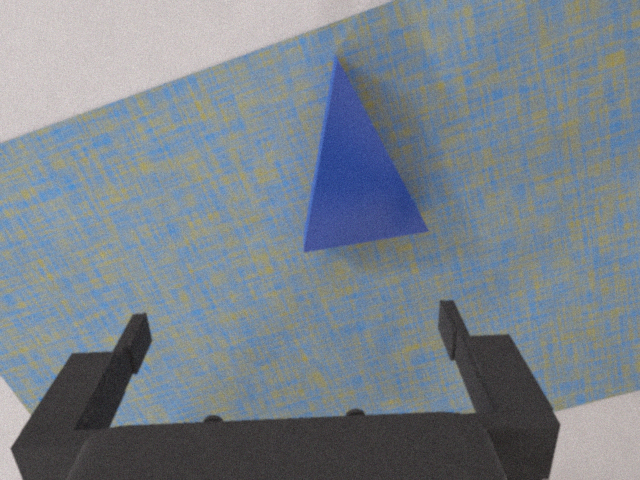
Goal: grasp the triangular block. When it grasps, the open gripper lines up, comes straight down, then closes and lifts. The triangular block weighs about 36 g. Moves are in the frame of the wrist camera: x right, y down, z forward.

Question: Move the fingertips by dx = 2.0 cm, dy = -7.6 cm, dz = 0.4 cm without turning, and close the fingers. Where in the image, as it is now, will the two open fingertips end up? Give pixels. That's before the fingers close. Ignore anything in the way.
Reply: (207, 118) and (490, 106)

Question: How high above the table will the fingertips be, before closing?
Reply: 2.8 cm

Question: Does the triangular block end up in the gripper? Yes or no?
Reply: No

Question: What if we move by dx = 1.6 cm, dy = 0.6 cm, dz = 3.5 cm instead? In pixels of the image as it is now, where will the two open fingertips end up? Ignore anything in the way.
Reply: (214, 327) and (457, 316)

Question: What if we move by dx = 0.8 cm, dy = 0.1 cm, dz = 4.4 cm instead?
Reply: (199, 311) and (434, 301)

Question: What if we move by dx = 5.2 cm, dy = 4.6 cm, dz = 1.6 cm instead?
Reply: (295, 437) and (561, 425)

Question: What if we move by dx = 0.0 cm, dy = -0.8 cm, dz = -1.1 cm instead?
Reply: (139, 306) and (445, 293)

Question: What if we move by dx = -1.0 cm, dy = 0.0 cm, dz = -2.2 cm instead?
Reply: (94, 338) and (422, 324)
